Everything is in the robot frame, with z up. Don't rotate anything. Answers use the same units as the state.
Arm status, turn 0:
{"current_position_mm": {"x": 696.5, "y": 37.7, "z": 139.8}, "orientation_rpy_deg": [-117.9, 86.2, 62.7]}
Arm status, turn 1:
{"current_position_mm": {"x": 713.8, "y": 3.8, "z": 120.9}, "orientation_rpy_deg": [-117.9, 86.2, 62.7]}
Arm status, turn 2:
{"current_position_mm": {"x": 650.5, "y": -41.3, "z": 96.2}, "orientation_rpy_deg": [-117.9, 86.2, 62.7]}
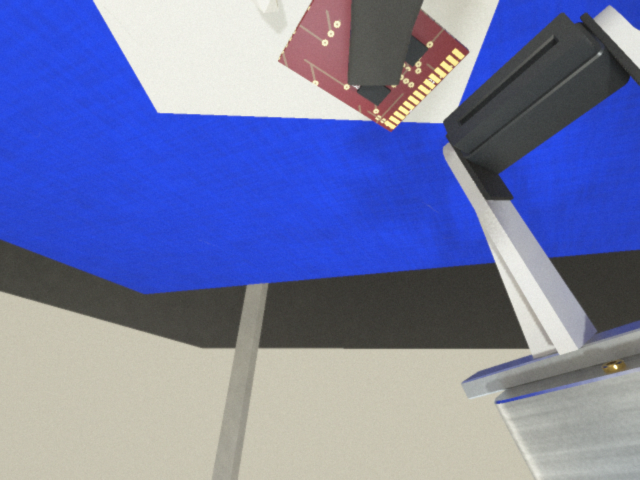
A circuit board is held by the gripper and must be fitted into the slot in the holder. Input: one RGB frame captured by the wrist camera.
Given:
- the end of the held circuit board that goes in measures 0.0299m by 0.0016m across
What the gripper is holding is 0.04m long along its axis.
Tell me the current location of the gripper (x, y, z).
{"x": 650.5, "y": -41.3, "z": 96.2}

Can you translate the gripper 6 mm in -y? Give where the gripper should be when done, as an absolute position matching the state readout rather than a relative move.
{"x": 650.5, "y": -47.3, "z": 96.2}

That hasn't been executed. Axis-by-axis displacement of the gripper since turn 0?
{"x": -46.0, "y": -79.0, "z": -43.6}
